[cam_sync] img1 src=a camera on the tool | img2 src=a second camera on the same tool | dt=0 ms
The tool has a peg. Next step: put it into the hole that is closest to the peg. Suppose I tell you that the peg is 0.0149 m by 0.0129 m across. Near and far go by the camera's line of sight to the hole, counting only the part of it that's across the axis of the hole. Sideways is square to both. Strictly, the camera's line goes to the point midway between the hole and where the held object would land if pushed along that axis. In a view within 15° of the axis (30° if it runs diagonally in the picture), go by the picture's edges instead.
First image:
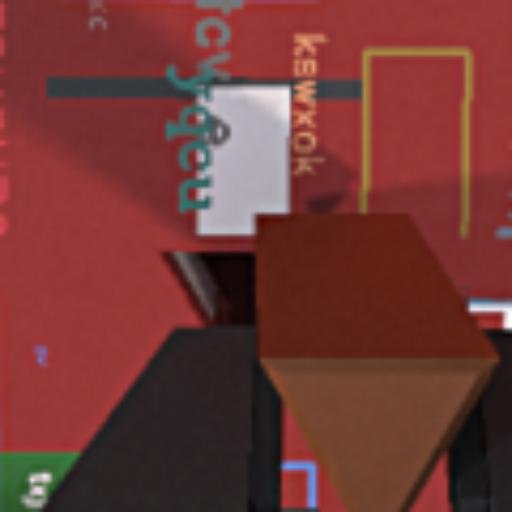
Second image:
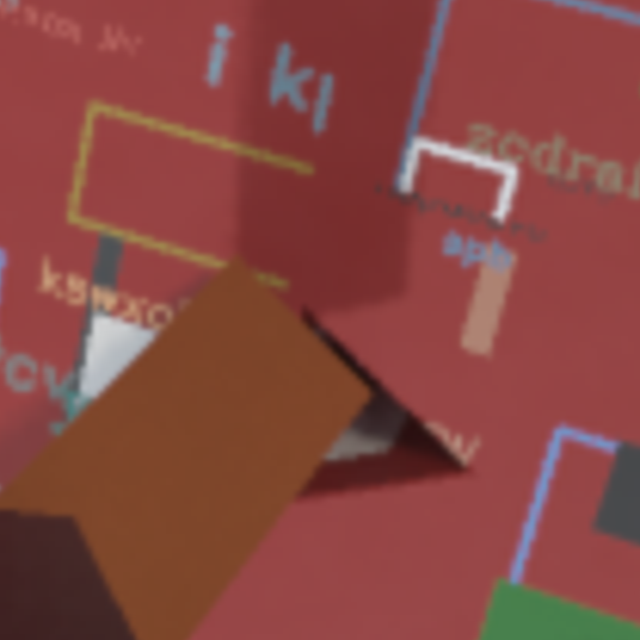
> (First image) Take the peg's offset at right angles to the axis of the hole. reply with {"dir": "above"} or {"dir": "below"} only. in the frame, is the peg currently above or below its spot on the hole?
{"dir": "above"}

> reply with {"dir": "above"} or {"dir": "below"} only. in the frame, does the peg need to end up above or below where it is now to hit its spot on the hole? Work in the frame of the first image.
{"dir": "below"}

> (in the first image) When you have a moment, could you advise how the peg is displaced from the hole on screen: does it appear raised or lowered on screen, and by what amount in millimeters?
Raised, 6 mm

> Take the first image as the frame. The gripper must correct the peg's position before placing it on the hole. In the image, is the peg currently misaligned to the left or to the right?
To the right

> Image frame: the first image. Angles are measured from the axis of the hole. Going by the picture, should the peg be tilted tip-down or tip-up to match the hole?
tip-up

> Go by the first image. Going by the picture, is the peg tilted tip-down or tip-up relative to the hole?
tip-down

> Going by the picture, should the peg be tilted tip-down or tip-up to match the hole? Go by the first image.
tip-up
